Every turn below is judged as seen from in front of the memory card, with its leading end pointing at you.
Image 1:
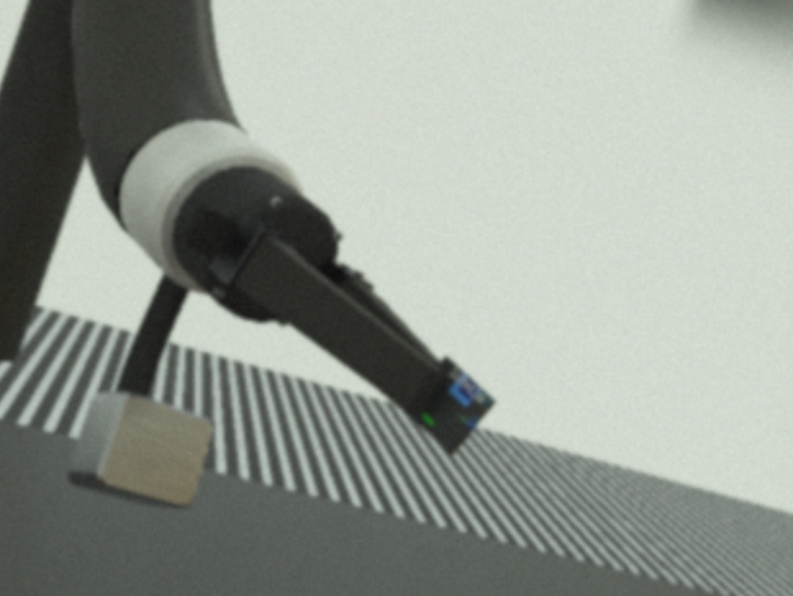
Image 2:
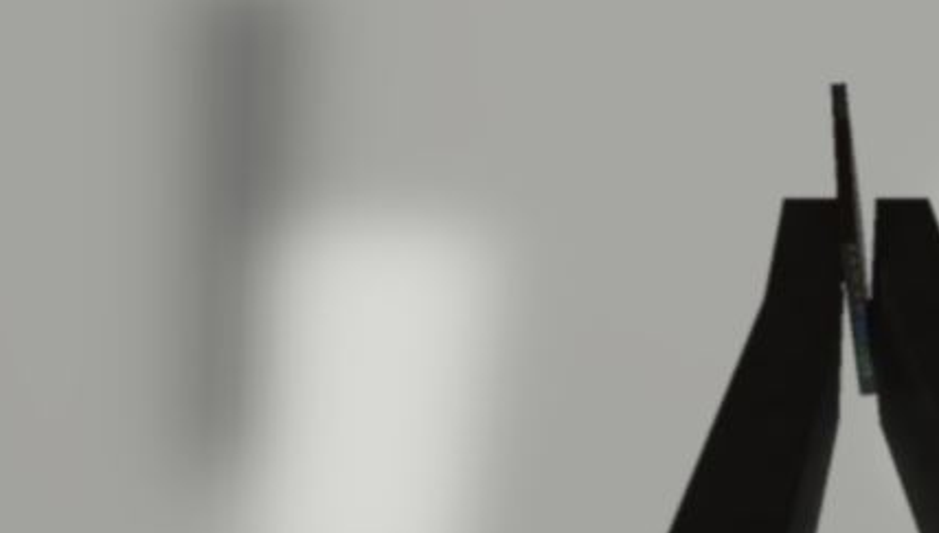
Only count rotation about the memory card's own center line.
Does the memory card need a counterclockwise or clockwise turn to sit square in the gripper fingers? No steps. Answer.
Counterclockwise
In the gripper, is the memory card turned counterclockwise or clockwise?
Clockwise
